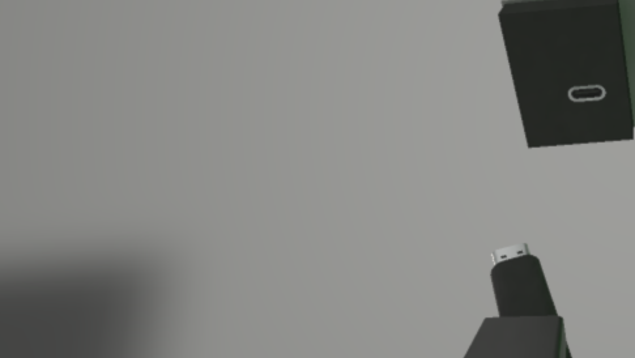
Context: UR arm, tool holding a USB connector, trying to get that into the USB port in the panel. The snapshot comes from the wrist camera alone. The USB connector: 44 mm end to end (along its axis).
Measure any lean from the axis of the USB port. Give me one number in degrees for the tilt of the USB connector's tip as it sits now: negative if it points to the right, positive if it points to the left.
+20°

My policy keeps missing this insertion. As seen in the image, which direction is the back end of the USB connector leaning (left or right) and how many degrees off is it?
Right, 20 degrees

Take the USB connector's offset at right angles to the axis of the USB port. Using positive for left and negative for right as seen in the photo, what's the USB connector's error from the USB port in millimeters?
+9 mm

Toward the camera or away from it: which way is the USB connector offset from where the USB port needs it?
Away

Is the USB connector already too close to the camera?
No

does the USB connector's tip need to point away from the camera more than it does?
no

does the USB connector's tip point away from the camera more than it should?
yes

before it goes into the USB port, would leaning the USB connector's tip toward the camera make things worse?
no
